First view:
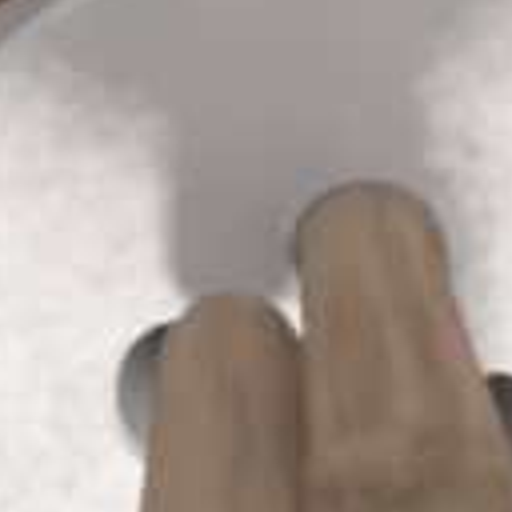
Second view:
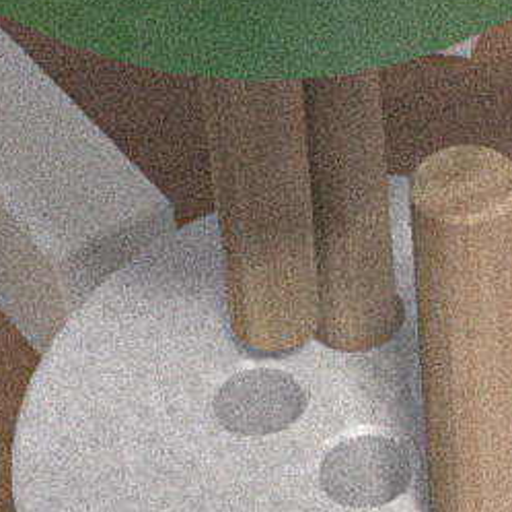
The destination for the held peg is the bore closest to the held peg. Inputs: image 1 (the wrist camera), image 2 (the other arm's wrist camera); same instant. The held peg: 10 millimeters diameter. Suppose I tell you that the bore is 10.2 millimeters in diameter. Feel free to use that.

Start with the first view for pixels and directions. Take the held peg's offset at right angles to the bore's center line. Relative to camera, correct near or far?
Far

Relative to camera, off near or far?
Near

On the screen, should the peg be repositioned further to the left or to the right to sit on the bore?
It should be repositioned further to the left.
